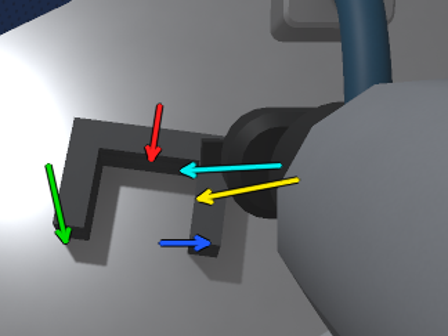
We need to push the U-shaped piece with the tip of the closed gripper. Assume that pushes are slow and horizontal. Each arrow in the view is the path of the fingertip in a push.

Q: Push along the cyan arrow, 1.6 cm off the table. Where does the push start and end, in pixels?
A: From (279, 165) to (182, 170)

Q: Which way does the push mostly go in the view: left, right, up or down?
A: left

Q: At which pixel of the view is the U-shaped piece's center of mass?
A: (147, 176)

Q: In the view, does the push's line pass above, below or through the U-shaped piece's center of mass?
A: Through it

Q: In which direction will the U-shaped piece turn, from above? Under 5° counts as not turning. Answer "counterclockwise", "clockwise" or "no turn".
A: no turn
